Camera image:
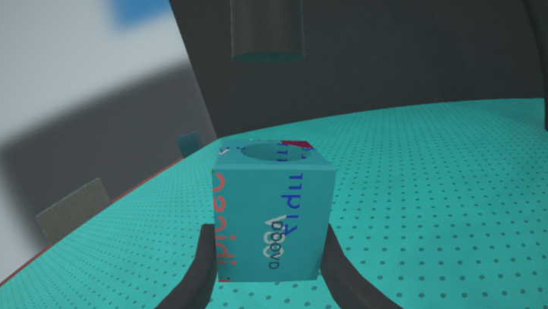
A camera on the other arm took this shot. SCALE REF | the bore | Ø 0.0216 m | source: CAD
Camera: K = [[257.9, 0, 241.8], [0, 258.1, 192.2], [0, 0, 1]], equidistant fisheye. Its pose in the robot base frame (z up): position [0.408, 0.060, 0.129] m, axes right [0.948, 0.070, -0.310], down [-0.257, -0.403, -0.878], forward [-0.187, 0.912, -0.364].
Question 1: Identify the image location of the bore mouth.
(275, 151)

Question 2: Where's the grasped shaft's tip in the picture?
(268, 57)

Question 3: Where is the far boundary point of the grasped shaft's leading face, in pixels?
(268, 62)

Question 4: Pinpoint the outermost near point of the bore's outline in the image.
(276, 161)

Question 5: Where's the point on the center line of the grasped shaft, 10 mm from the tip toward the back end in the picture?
(267, 25)

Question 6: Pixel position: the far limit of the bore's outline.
(275, 143)

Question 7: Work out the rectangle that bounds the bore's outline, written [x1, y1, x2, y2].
[240, 143, 310, 161]

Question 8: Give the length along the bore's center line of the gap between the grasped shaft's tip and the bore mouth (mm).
28.0

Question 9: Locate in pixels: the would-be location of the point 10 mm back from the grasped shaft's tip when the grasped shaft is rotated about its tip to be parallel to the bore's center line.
(268, 25)

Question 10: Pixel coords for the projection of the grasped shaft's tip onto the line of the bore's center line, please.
(278, 58)

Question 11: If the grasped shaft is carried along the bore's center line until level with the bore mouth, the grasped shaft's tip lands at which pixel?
(266, 150)

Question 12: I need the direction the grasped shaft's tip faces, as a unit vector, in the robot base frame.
[-0.28, -0.05, -0.96]

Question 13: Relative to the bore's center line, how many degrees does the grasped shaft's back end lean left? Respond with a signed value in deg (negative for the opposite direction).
2.0

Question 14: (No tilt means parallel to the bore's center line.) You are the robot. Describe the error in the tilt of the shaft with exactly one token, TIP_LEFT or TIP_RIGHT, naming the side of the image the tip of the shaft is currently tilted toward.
TIP_RIGHT

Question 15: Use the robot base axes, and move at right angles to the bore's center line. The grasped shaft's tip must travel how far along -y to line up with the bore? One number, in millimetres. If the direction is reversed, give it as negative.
-0.2

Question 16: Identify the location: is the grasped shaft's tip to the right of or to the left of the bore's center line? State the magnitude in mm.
2.8 mm left

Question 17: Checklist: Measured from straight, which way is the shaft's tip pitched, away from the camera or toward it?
The tip is pitched 2.9° toward the camera.

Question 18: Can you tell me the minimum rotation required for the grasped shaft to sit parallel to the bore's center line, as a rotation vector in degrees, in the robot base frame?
[3, 2, -1]
